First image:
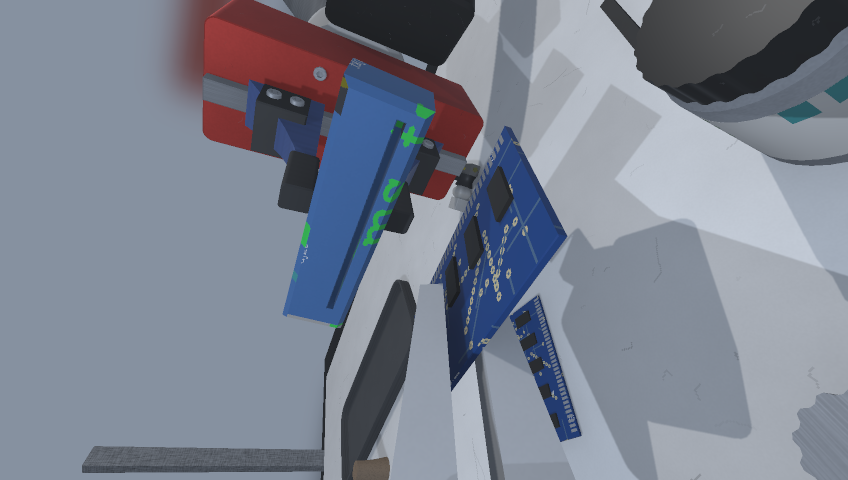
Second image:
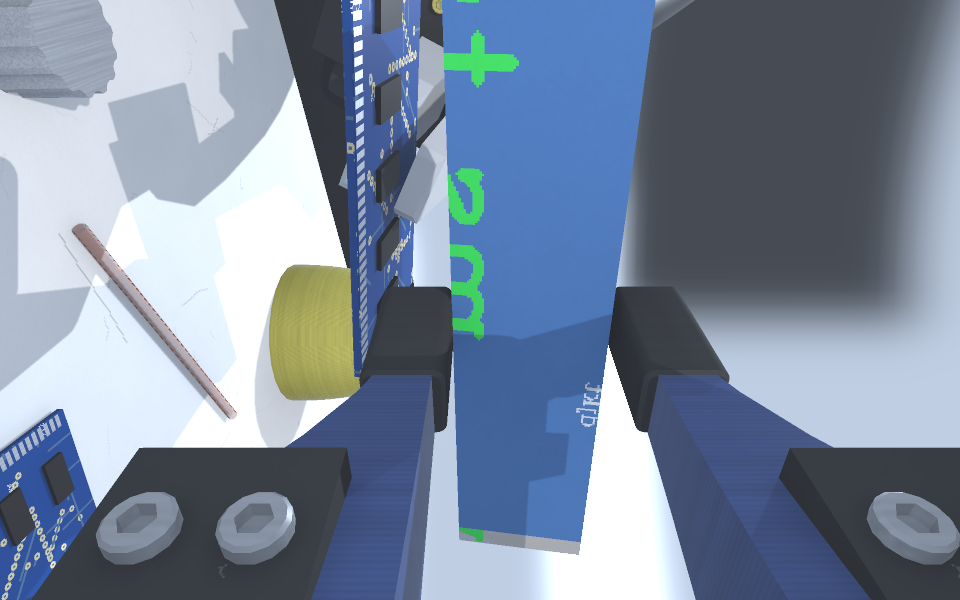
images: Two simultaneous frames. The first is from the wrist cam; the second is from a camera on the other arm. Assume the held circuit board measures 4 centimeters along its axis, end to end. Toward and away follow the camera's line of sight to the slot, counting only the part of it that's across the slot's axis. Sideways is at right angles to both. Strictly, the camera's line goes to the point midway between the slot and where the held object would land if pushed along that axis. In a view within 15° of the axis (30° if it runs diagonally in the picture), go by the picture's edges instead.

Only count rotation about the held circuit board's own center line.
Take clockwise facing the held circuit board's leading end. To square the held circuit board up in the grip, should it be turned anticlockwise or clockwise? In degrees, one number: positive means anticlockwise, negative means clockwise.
-21
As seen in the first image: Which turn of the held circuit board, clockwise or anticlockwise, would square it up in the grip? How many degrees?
anticlockwise, 21°
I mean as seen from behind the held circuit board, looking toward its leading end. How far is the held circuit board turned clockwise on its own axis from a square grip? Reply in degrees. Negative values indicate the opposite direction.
21
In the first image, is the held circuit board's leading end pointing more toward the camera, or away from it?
away
